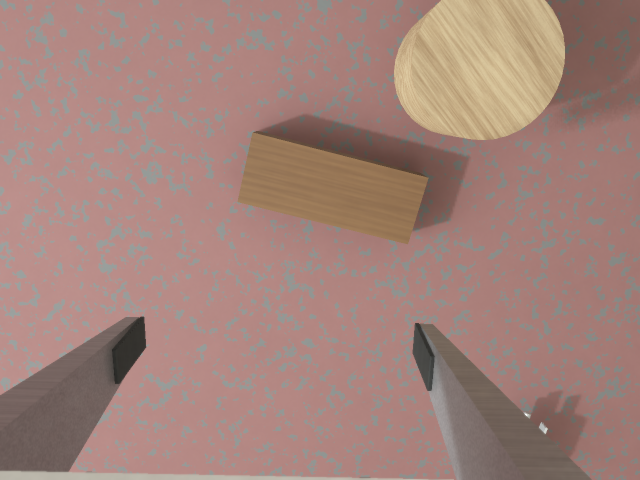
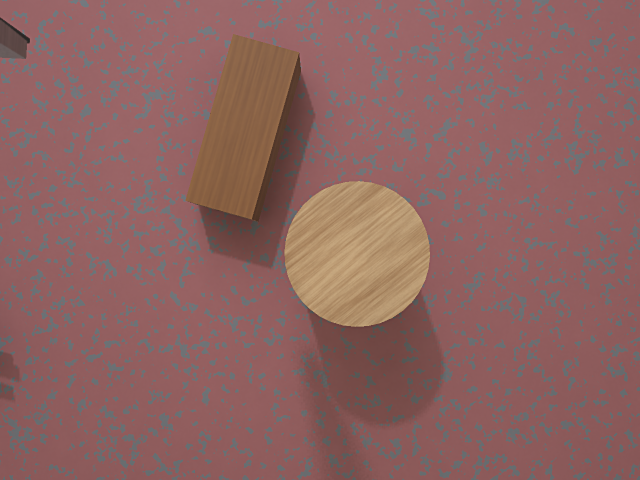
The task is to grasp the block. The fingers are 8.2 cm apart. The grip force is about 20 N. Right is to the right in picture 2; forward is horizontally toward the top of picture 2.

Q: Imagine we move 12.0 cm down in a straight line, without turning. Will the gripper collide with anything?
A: No.
